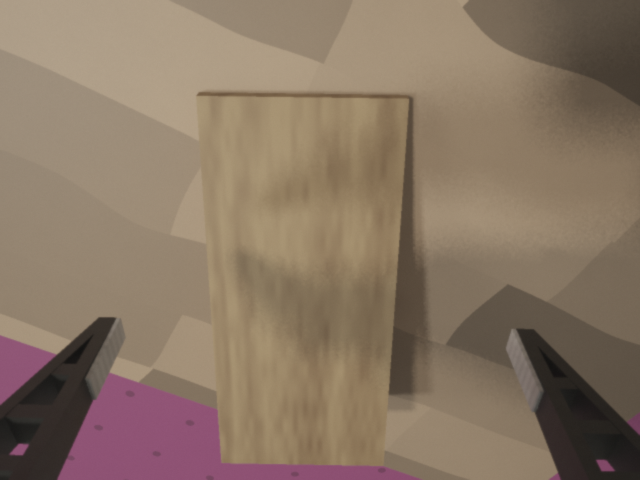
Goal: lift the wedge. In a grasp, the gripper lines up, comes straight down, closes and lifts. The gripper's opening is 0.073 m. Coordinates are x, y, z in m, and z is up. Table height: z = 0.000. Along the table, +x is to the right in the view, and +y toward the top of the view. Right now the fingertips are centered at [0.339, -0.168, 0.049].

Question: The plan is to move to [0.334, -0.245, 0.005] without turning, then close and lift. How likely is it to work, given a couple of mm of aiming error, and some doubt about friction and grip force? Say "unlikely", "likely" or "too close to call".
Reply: too close to call

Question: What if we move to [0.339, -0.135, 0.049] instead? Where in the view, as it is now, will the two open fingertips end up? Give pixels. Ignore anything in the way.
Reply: [79, 171] and [550, 184]

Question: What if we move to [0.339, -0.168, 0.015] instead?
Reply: [170, 233] and [467, 241]

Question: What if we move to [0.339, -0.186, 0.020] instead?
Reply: [175, 303] and [461, 311]
